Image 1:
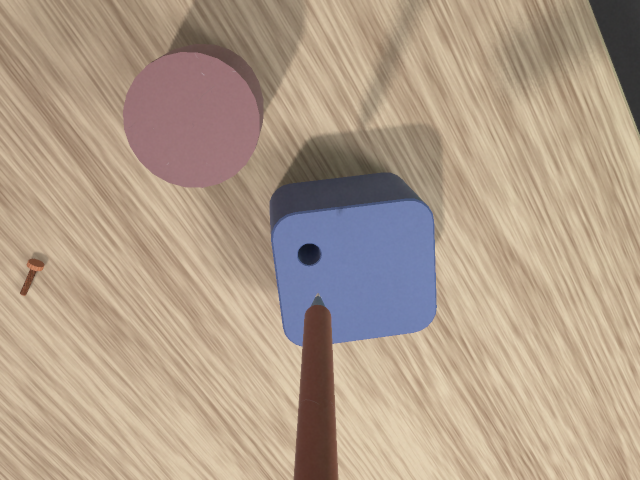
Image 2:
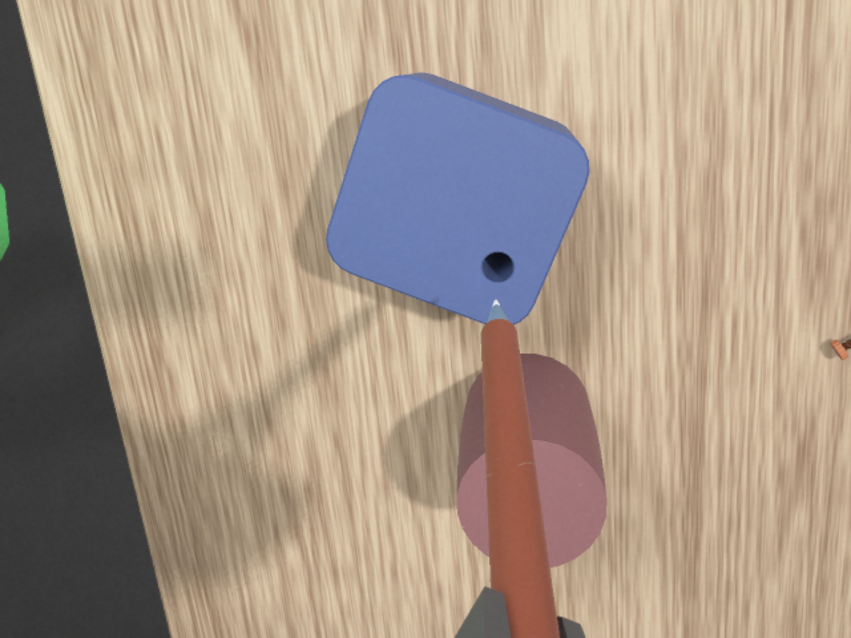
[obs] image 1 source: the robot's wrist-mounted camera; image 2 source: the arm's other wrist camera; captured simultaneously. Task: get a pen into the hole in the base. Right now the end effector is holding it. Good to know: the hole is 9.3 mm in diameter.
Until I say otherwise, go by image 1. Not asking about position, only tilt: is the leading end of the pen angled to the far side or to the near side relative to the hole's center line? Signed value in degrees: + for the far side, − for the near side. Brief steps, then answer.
If it were straight, the pen would be seen about 26° from end-on
It's seen about 21° from end-on
Its tail end leans 26 - 21 = 5° to the near side, so its leading end points to the far side
Answer: 5
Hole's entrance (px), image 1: [309, 254]
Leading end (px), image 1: [318, 294]
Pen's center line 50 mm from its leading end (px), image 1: [317, 364]
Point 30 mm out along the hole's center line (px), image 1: [316, 285]
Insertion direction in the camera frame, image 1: [-0.10, -0.34, 0.94]
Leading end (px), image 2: [495, 301]
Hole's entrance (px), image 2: [497, 267]
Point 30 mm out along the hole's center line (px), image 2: [495, 297]
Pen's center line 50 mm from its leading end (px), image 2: [505, 404]
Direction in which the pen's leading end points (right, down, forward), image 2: [0.05, -0.42, 0.91]
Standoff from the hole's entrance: 35.6 mm
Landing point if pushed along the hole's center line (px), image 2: [498, 265]
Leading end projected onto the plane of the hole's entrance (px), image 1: [309, 256]
